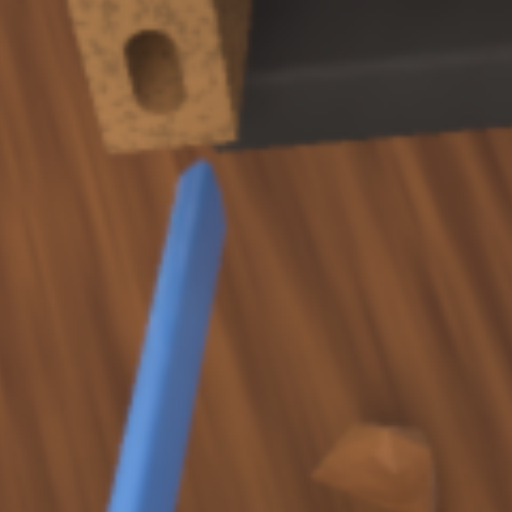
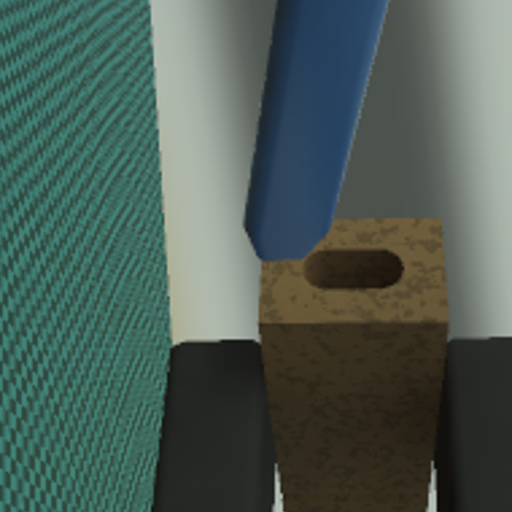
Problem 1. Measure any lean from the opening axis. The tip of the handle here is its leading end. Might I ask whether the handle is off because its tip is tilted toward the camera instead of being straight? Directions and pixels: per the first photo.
No
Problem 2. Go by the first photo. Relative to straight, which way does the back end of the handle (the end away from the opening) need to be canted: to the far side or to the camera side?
Far side
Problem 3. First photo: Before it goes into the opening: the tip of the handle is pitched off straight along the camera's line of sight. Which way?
Away from the lens
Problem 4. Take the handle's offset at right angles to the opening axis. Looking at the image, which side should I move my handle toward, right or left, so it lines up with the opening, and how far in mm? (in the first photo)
Left, 6.6 mm
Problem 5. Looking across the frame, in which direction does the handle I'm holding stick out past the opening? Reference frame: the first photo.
To the right.
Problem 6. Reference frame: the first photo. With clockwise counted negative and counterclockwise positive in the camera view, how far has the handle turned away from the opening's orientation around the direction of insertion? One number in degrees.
+12°
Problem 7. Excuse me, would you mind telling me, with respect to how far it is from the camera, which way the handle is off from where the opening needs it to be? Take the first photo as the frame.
Too far from the camera
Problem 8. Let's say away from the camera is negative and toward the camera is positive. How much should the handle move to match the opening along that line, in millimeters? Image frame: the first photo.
+5.1 mm
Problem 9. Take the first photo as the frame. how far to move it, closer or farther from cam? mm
closer, 5.1 mm
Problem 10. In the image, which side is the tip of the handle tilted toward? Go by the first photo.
Right
